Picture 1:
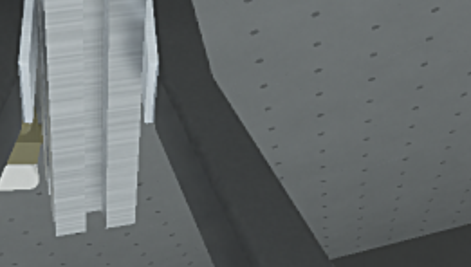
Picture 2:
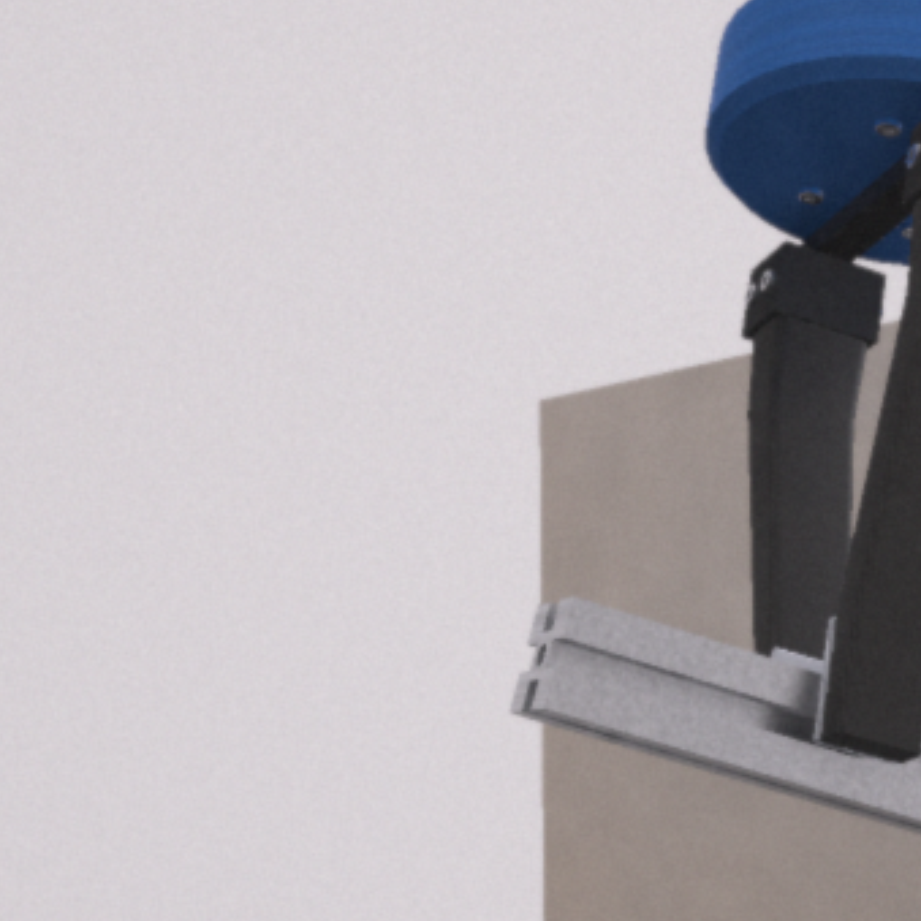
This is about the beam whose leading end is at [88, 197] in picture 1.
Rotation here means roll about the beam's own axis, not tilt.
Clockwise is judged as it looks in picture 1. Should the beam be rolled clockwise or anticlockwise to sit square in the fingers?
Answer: clockwise
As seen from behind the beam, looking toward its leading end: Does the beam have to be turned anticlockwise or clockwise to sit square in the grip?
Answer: clockwise
